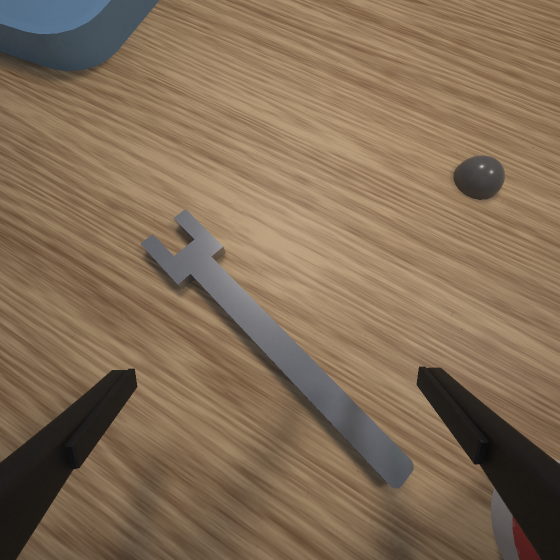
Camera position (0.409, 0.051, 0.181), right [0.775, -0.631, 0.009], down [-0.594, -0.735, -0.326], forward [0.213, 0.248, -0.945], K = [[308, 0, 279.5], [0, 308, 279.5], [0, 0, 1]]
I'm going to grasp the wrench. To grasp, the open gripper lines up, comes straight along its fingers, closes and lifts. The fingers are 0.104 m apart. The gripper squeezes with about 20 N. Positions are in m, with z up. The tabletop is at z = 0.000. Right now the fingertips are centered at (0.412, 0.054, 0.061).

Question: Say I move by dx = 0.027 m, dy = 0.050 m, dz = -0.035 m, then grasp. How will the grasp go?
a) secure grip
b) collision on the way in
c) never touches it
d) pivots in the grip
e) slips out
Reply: c
